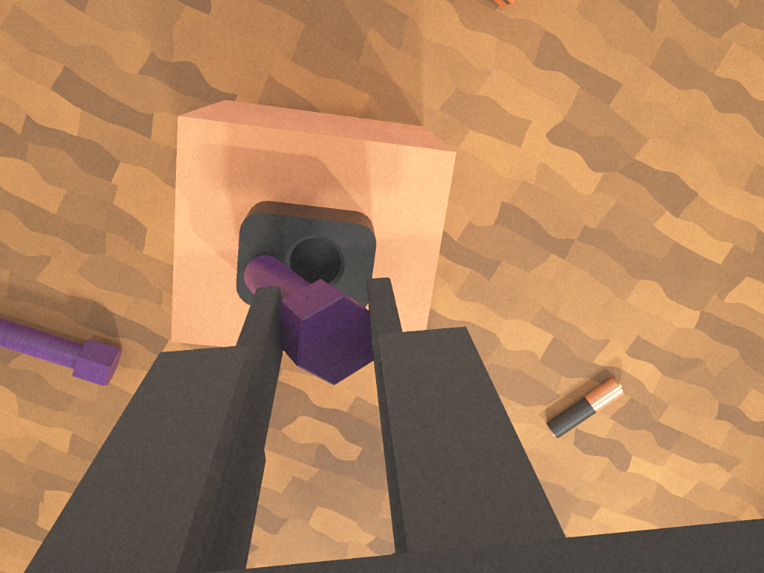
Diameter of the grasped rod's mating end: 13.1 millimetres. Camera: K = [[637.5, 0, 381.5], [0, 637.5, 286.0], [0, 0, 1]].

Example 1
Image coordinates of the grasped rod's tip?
(264, 275)
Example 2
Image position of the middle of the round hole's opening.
(315, 264)
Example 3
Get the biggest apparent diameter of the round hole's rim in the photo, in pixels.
51 px
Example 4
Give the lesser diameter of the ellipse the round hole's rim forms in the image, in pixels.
48 px
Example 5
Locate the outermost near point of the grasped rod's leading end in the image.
(267, 255)
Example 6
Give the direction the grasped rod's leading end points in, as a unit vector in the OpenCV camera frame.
[-0.43, -0.25, 0.87]
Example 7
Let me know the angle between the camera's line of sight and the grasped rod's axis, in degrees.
21°
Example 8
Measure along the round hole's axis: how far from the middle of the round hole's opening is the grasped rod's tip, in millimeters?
4.3 mm
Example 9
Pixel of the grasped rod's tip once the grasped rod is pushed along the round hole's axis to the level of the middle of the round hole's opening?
(265, 271)
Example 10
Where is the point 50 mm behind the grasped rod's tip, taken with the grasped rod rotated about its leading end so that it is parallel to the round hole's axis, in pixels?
(241, 340)
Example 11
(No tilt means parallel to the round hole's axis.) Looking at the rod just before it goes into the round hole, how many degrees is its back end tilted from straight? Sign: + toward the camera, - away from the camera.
+9°
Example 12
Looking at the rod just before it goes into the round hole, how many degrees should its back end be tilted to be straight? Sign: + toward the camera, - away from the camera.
-9°
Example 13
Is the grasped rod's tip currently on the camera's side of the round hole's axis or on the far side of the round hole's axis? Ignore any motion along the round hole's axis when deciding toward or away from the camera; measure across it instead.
far side
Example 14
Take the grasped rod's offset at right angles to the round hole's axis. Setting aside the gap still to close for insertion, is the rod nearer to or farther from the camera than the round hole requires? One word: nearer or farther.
farther
